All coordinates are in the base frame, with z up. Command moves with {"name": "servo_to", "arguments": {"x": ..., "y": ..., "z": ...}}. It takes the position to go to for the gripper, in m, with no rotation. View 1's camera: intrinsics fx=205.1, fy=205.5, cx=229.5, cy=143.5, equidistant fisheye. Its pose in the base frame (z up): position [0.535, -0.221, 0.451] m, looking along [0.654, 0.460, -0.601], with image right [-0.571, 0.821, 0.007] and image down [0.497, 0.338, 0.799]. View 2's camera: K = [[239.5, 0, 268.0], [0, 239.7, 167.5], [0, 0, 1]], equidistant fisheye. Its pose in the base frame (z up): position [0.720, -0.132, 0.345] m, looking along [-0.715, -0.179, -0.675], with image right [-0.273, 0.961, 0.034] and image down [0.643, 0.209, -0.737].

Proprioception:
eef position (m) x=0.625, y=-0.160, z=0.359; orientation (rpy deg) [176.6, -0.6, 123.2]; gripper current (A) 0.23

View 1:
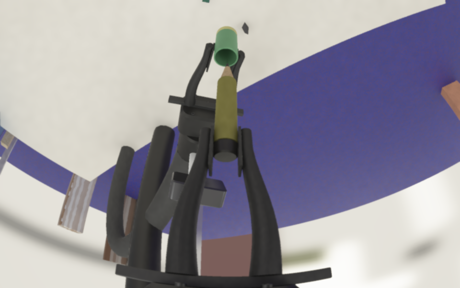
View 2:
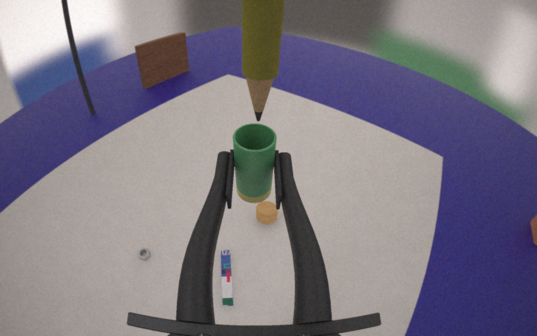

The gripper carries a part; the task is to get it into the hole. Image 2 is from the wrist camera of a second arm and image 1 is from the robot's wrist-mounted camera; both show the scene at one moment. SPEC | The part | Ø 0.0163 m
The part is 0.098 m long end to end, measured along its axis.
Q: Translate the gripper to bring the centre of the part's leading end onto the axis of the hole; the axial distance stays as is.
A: {"name": "servo_to", "arguments": {"x": 0.626, "y": -0.162, "z": 0.359}}

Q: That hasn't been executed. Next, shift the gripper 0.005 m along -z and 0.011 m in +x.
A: {"name": "servo_to", "arguments": {"x": 0.636, "y": -0.160, "z": 0.354}}
